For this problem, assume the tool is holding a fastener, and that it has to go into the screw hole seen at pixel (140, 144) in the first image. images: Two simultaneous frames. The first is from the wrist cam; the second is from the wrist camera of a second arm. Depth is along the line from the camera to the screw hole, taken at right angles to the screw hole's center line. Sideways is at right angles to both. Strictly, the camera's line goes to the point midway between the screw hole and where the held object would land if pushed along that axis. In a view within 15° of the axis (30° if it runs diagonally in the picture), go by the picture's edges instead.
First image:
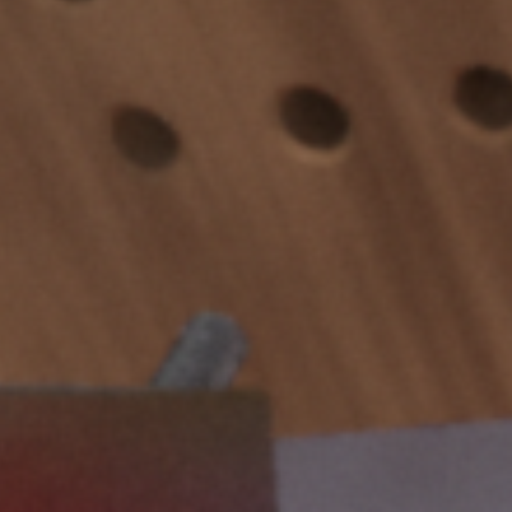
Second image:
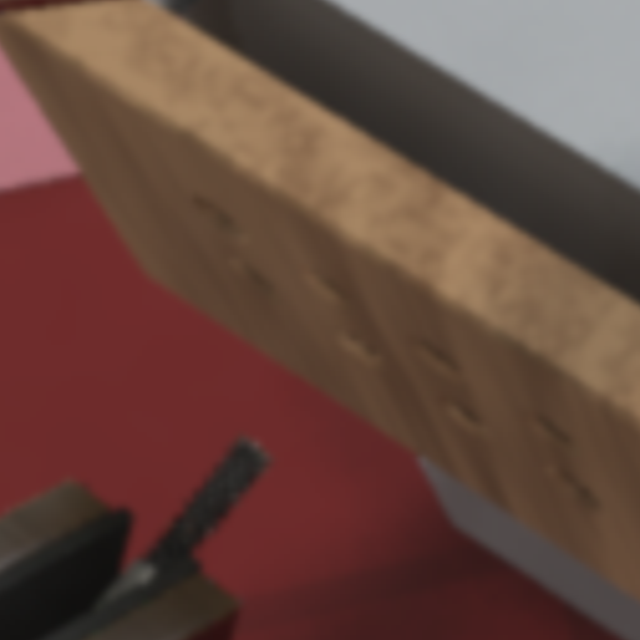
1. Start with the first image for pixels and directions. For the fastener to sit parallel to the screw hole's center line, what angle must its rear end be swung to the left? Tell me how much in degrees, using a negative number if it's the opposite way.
3
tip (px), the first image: [218, 337]
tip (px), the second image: [257, 447]
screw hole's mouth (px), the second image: [255, 281]
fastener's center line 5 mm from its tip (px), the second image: [203, 512]
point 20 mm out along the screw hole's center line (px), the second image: [28, 537]
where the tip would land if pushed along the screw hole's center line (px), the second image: [333, 358]
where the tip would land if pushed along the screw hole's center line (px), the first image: [282, 248]

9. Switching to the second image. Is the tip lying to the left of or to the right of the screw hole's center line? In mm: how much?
right, 6.9 mm

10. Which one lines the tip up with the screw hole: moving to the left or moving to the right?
left

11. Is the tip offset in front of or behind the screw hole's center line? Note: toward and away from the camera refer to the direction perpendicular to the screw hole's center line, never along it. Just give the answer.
behind

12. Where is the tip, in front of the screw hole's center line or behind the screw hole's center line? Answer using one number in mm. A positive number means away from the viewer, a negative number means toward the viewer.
3.2
